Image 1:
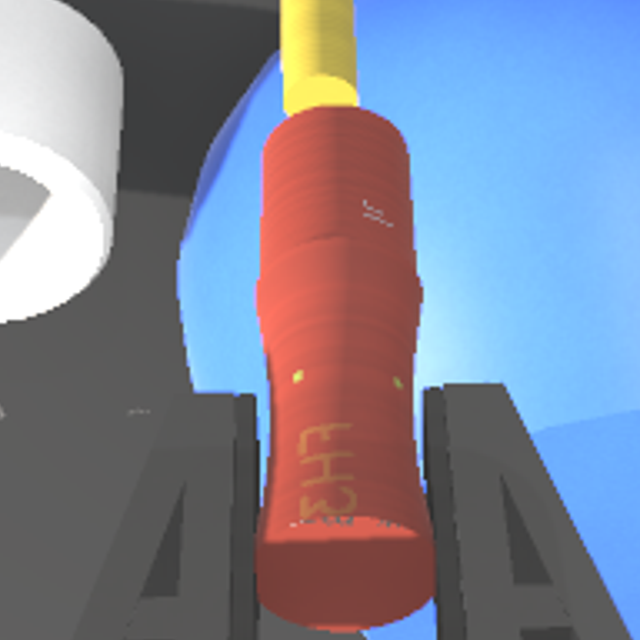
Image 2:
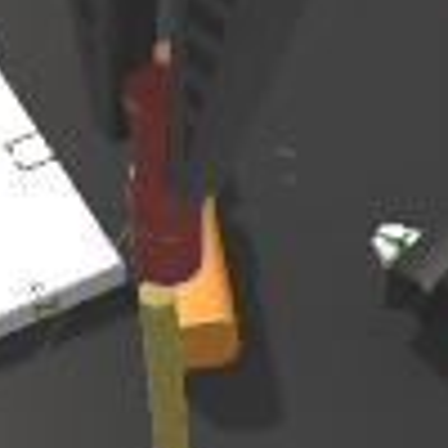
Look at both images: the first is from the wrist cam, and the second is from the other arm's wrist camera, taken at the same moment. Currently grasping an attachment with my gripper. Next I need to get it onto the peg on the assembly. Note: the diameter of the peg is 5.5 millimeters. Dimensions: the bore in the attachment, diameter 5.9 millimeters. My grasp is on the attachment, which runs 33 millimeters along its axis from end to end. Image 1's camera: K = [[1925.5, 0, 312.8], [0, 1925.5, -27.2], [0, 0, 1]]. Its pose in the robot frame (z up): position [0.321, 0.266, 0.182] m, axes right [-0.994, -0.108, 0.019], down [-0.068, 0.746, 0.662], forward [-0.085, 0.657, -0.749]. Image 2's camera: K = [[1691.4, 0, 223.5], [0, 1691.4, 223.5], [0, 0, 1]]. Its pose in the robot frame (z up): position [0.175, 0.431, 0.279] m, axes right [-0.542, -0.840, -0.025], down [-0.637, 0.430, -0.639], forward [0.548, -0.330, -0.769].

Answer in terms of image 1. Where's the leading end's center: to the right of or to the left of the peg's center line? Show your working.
Leading end at (335, 156), peg at (320, 102)
Gap along the axis ≈ 6.7 mm
Pushed straight on, it lands at (332, 86)
Its miss has a component of 12.6 px right
Scale that way ≈ 14.06 px/mm
Offset = 12.6 / 14.06 = 0.9 mm
=> Right
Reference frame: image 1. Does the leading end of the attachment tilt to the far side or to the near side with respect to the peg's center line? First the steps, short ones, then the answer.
Leading end at (335, 156)
30 mm back along its center line: (344, 527)
If it were straight, that would be at (350, 545)
The difference has a component of 17.2 px to the near side
At about 9.87 px/mm, that's 17.2 / 9.87 = 1.7 mm
Its tail end leans asin(1.7 / 30) = 3° that way, so its leading end points to the far side
=> Far side
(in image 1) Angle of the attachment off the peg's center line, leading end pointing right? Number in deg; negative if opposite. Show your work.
Leading end at (335, 156)
30 mm back along its center line: (344, 527)
If it were straight, that would be at (350, 545)
The difference has a component of 5.4 px left
At about 17.77 px/mm, that's 5.4 / 17.77 = 0.3 mm
Its tail end leans asin(0.3 / 30) = 1° that way, so its leading end points right
=> 1
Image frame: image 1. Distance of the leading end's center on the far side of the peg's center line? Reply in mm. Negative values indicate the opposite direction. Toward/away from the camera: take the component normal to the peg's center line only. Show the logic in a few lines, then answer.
Image 1: leading end at (335, 156), peg at (320, 102)
Image 2: leading end at (167, 260), peg at (157, 291)
Let g be the gap along the axis, d the offset away from image 1's camera, and s the offset to the right in image 1
s ≈ 0.9 mm
In image 1 it looks 3.7 mm out along the axis: 0.71 g + 0.7 d = 3.7
In image 2 it looks 4.2 mm out along the axis: 0.61 g - 0.46 d - 0.65 s = 4.2
Solving: g = 6.7 mm, d = -1.5 mm
=> -1.5
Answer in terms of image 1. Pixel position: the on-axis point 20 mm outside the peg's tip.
(327, 326)
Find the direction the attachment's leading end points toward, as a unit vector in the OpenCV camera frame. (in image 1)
[-0.01, -0.62, 0.79]
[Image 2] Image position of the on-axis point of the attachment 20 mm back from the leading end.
(165, 161)
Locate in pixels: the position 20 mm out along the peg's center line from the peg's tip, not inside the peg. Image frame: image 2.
(149, 201)
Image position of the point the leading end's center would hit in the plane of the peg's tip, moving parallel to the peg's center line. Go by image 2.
(169, 289)
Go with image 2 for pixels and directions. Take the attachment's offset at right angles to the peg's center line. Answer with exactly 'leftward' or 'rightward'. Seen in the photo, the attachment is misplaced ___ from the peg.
rightward
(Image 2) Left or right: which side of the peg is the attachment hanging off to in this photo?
right
